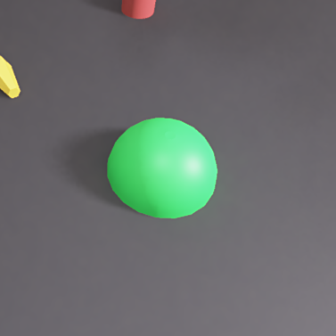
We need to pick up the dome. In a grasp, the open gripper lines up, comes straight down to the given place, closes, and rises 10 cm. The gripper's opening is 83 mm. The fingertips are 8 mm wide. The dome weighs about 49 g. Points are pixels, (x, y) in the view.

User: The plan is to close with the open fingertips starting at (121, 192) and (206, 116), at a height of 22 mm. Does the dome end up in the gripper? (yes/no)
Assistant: no
